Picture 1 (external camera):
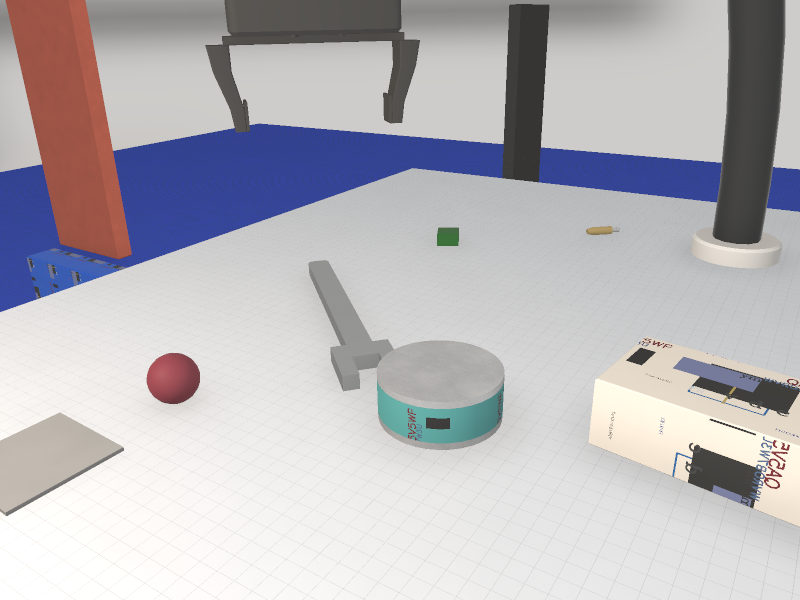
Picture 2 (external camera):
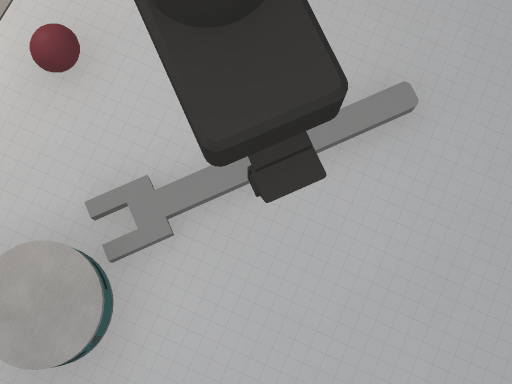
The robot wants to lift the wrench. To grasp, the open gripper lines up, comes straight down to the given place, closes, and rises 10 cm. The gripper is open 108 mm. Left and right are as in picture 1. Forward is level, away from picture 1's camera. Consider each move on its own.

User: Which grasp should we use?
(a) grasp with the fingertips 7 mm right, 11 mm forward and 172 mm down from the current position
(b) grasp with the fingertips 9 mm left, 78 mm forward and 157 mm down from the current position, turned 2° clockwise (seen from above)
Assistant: (a)
